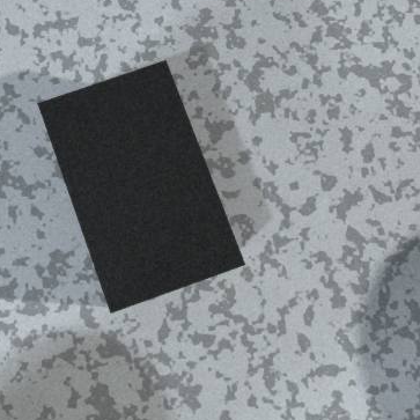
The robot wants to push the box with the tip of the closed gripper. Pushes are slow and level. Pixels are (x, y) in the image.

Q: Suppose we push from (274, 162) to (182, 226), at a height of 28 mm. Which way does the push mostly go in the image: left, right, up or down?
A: left

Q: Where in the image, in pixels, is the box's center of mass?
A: (136, 191)

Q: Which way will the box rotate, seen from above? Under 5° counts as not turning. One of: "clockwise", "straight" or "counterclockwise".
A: clockwise
